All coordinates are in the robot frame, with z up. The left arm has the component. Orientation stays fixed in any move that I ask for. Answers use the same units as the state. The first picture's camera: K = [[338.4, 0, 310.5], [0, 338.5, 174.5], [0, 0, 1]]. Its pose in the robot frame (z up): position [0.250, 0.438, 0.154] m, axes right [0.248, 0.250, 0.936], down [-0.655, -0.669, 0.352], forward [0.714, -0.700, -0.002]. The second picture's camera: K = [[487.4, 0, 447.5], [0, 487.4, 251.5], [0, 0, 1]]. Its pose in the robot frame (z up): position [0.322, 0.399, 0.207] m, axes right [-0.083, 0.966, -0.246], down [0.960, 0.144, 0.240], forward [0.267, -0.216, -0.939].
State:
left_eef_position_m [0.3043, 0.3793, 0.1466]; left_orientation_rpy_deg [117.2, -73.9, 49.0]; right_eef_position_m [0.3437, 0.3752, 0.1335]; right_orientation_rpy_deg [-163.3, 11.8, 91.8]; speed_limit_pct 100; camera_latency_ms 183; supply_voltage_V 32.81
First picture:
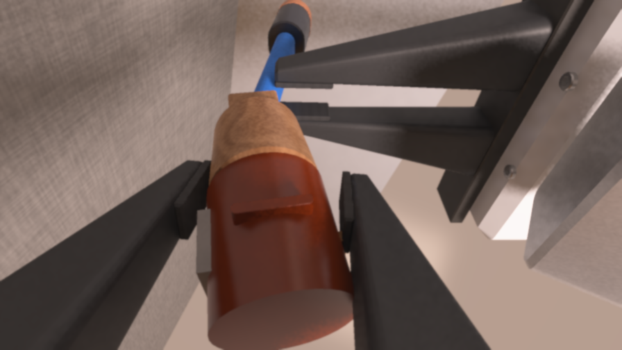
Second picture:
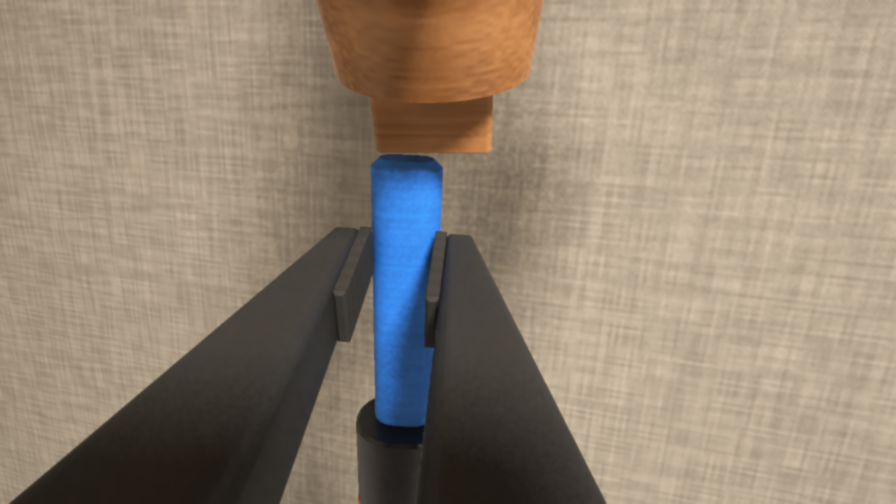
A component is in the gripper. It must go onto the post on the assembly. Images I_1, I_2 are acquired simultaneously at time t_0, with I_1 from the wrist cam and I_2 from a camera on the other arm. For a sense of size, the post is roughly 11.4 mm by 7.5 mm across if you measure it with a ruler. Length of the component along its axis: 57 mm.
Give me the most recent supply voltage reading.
32.81 V
